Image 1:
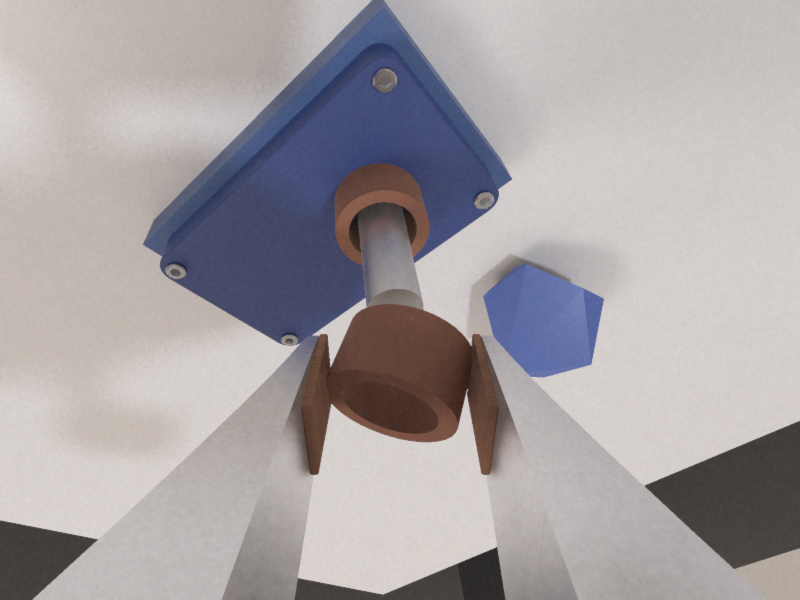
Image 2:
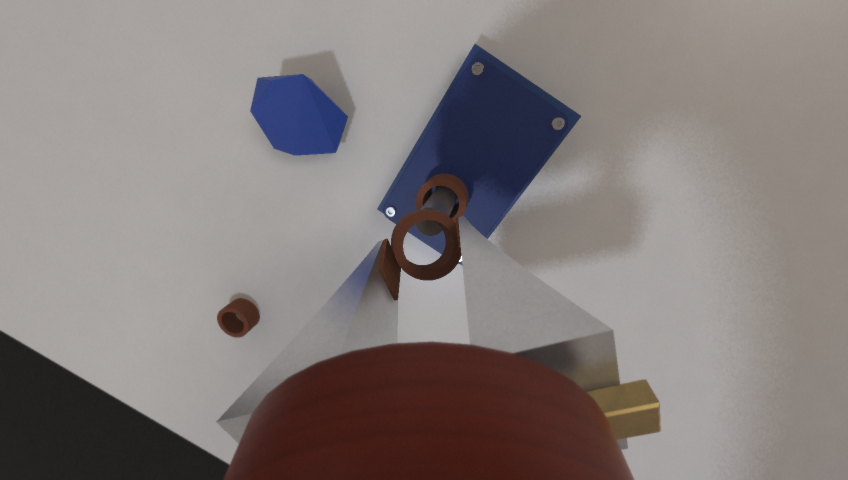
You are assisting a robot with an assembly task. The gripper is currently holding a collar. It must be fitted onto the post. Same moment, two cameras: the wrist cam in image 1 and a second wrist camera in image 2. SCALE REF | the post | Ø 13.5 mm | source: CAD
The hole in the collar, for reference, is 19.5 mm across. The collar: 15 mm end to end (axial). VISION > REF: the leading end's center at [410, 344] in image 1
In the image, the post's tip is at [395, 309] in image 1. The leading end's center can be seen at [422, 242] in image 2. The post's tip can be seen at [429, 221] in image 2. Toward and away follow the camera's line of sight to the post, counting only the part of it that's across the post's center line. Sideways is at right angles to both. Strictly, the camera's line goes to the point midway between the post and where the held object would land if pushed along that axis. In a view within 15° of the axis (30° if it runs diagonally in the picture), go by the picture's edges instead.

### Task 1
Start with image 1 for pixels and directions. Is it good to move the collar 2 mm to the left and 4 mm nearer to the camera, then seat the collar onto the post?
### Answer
Not yet. That move goes the wrong way. Tilt the collar's tail end 24 degrees to the right and 6 degrees nearer to the camera, pivoting on its leading end. Move the collar 2 mm to the left and 4 mm further from the camera. Then slide it straight on.

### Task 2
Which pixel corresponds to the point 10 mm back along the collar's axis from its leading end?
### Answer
[397, 385]

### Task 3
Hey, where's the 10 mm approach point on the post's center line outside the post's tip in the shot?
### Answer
[400, 341]

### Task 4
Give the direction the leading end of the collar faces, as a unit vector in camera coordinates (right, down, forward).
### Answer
[0.29, -0.75, 0.59]

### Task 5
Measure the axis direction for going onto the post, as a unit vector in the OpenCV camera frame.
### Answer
[-0.12, -0.68, 0.72]

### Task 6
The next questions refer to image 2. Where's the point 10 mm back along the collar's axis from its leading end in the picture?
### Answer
[426, 244]

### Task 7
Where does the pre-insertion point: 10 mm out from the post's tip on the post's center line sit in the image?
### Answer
[425, 228]

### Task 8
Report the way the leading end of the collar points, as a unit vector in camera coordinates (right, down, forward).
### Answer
[-0.15, -0.08, 0.99]

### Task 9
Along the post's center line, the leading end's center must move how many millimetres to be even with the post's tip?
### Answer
15 mm

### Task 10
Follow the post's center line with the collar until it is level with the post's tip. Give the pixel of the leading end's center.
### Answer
[429, 230]

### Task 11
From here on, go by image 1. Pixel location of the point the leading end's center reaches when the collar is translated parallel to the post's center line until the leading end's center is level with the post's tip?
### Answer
[402, 296]

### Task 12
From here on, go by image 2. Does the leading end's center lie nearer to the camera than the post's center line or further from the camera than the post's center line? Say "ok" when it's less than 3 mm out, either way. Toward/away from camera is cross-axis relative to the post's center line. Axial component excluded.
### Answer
Further

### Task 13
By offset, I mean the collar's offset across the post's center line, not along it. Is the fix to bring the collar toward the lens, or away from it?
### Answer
Toward the lens, 4 mm.
